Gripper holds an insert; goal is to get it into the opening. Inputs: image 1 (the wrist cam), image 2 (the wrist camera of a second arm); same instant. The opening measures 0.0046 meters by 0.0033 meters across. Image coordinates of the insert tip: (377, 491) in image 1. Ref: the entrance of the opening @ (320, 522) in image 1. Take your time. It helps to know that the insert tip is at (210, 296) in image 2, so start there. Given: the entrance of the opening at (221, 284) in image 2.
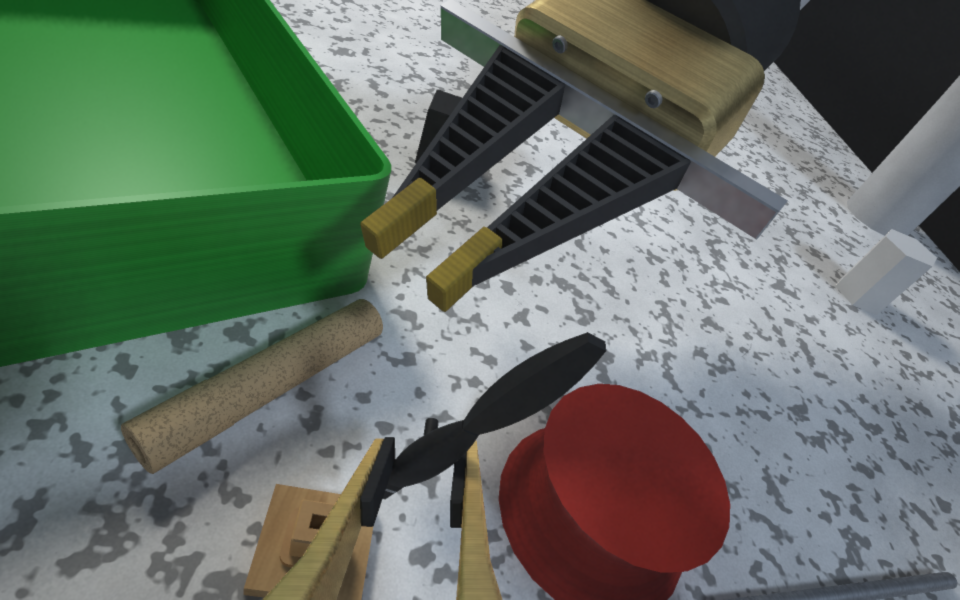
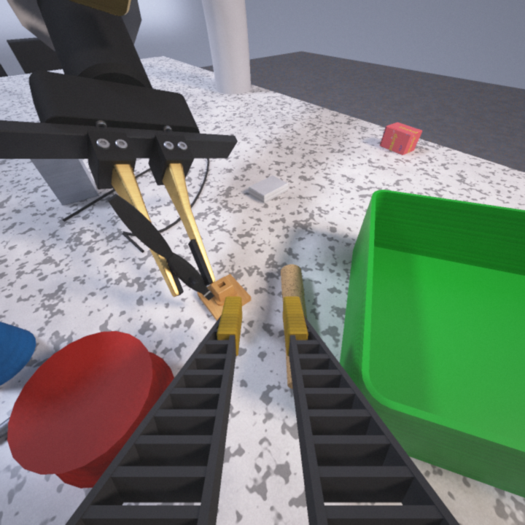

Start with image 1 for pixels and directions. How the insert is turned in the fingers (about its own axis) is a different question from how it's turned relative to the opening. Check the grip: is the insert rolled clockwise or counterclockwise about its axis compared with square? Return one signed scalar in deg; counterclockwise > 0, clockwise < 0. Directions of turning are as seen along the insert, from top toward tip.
-4
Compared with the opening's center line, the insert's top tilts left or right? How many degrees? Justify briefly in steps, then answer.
Tip at (377, 491)
50 mm back along its center line: (494, 411)
If it were straight, that would be at (423, 368)
The difference has a component of 80.2 px right
At about 5.36 px/mm, that's 80.2 / 5.36 = 15.0 mm
Its top leans asin(15.0 / 50) = 17° that way, so its tip points left
Final answer: Right, 17°
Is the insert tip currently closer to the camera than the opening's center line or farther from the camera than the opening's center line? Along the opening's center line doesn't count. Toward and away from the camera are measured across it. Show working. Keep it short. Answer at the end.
Image 1: tip at (377, 491), opening at (320, 522)
Image 2: tip at (210, 296), opening at (221, 284)
Let g be the gap along the axis, d the offset away from image 1's camera, and s the offset to the right in image 1
s ≈ 10.8 mm
In image 1 it looks 8.9 mm out along the axis: 0.39 g + 0.92 d - 0.09 s = 8.9
In image 2 it looks -5.7 mm out along the axis: 0.63 g - 0.74 d - 0.22 s = -5.7
Solving: g = 4.9 mm, d = 8.7 mm
Final answer: Farther
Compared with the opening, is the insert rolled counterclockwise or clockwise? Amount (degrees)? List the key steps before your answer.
Across its tip, its midline runs from (370, 488) to (385, 493)
Matched to the opening, that would run from (370, 488) to (385, 493)
So it's rolled about 0°
Final answer: 0°
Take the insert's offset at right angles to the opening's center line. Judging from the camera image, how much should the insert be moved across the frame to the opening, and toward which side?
10.8 mm toward the left
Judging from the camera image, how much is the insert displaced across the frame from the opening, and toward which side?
10.8 mm toward the right
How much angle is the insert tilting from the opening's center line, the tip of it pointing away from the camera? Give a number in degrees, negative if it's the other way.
4
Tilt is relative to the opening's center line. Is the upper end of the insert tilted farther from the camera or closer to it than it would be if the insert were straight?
closer
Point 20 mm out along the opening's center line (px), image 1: (330, 483)
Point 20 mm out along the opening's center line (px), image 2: (217, 263)
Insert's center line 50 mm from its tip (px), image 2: (159, 244)
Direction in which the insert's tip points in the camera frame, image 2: [0.30, 0.57, 0.77]
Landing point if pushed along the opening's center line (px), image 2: (211, 301)
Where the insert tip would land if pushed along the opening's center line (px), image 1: (374, 500)
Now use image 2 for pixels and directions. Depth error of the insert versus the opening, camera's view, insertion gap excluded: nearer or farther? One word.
nearer
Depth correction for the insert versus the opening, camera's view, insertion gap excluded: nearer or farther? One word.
farther
